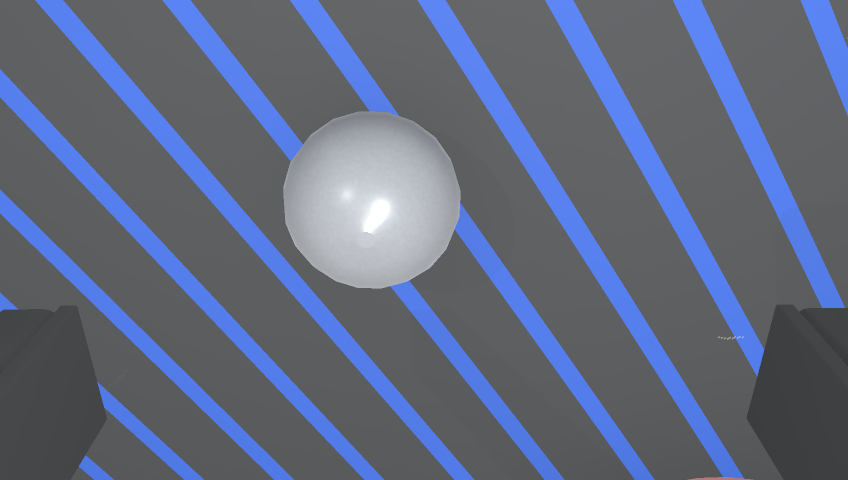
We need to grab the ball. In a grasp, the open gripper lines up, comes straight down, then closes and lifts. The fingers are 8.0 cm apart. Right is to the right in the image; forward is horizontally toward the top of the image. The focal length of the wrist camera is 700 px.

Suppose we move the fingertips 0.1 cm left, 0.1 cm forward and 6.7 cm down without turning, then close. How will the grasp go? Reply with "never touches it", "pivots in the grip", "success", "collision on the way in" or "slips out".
success

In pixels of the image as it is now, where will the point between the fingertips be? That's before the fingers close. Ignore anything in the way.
(423, 159)

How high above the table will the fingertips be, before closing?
0.9 cm
